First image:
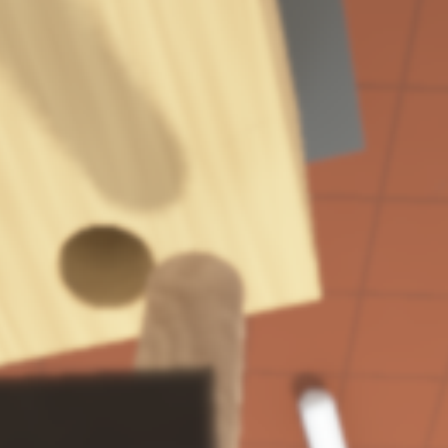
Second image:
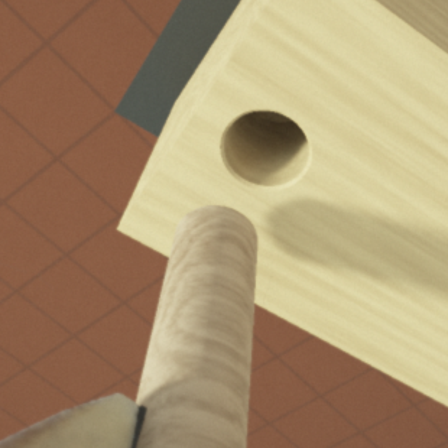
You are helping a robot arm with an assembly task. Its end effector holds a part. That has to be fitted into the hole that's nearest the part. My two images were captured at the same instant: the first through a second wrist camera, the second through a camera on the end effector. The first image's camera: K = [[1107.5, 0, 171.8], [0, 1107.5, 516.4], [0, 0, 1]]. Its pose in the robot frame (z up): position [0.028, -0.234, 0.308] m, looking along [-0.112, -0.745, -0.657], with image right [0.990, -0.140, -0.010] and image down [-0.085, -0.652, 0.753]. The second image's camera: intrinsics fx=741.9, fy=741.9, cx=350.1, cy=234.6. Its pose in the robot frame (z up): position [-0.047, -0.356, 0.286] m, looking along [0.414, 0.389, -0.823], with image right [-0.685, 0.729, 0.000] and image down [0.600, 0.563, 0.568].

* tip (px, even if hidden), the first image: (197, 284)
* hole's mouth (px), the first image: (105, 268)
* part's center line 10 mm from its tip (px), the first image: (192, 331)
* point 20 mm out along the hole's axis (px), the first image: (97, 361)
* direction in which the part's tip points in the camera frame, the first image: [0.08, -0.73, 0.68]
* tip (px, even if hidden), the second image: (217, 233)
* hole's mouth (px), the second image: (266, 151)
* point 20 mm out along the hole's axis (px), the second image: (253, 218)
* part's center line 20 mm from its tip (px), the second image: (206, 312)
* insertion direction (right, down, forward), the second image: [0.00, -0.57, 0.82]
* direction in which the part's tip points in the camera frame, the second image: [-0.07, -0.55, 0.83]
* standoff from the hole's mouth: 8 mm
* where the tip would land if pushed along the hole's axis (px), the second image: (224, 206)
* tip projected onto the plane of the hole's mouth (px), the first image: (196, 248)

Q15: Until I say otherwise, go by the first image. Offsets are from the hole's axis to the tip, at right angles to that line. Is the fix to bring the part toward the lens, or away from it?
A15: Away from the lens, 4 mm.

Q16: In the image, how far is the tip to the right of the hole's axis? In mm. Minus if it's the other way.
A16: 13

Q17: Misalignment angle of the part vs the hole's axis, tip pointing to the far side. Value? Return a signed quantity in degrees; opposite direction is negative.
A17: 2
